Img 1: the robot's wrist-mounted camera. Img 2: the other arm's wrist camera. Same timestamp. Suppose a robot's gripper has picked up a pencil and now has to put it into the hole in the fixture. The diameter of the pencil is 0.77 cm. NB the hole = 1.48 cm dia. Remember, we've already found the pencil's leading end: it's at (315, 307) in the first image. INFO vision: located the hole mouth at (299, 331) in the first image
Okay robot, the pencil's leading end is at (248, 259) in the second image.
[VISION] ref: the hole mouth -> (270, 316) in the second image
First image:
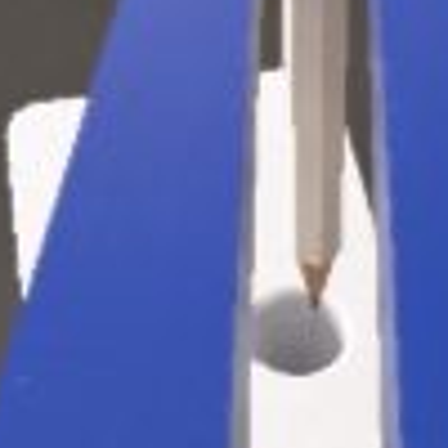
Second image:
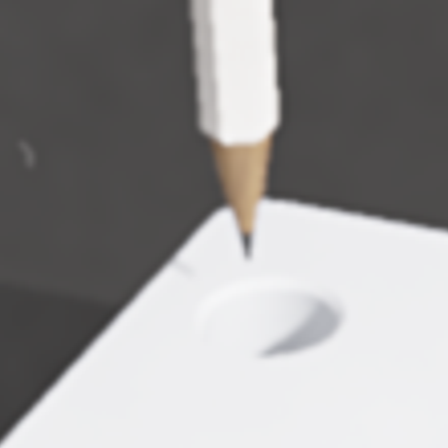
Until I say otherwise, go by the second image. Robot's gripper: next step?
It's lined up and straight, so push it straight in.
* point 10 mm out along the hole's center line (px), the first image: (298, 295)
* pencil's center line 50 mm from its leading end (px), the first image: (315, 86)
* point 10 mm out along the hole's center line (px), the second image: (265, 236)
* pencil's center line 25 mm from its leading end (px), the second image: (234, 49)
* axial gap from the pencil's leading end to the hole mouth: 6.5 mm
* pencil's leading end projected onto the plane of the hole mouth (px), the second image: (251, 311)
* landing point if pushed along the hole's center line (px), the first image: (315, 330)

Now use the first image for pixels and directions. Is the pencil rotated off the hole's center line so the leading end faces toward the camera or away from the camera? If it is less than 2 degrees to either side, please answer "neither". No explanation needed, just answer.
neither

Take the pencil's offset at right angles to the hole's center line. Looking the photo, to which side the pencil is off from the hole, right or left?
Right

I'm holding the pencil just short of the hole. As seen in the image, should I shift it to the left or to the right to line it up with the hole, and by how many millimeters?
To the left, 2.4 mm
